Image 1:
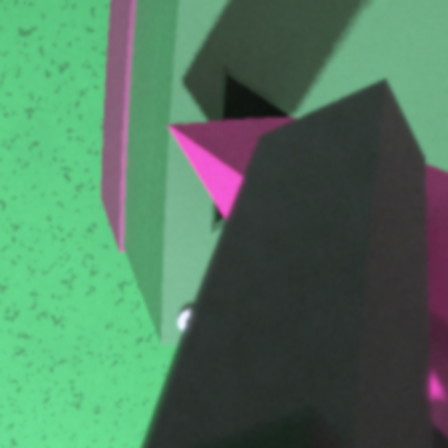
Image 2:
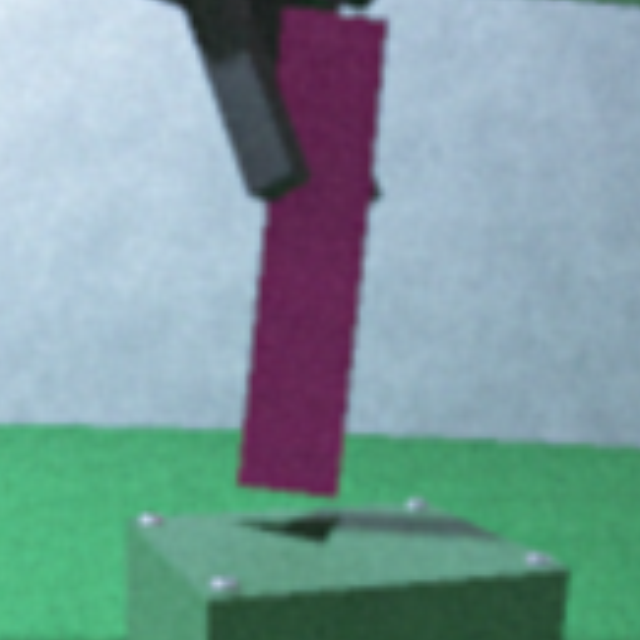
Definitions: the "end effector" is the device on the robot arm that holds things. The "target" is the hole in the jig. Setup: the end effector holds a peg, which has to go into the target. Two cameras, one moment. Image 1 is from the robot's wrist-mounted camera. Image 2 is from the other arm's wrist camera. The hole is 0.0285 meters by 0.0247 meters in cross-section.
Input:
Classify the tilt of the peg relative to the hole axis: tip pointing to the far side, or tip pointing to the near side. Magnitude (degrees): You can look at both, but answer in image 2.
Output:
Near side, 1°

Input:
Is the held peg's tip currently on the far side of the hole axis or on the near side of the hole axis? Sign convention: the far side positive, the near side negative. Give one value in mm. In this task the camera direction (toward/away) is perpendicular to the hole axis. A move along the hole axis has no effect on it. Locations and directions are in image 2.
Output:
6.8

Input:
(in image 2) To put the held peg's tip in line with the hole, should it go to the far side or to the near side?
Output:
Near side

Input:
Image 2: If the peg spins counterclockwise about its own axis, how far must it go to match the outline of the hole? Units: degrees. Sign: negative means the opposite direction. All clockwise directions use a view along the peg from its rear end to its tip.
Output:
-34

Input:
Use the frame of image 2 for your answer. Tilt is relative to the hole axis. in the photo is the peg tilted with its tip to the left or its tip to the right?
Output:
left

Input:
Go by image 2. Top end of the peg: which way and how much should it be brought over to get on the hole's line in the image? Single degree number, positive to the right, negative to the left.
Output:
-4°
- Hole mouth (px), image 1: [264, 151]
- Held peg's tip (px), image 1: [237, 160]
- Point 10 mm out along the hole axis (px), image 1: [279, 164]
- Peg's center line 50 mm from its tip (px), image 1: [340, 228]
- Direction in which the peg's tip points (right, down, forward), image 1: [-0.44, -0.30, 0.85]
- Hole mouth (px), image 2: [297, 526]
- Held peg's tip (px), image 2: [288, 488]
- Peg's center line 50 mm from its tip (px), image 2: [311, 285]
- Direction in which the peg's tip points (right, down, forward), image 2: [-0.10, 0.97, 0.22]
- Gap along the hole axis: 8.1 mm
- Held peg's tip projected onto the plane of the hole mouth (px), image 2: [287, 520]
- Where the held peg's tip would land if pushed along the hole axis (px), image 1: [226, 149]

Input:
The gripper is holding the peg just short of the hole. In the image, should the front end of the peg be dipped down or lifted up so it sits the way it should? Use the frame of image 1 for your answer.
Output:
up

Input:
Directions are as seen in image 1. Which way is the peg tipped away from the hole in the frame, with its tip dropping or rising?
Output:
dropping

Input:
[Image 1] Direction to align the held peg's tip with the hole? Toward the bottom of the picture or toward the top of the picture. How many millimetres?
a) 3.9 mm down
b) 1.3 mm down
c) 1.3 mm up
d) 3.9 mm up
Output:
b
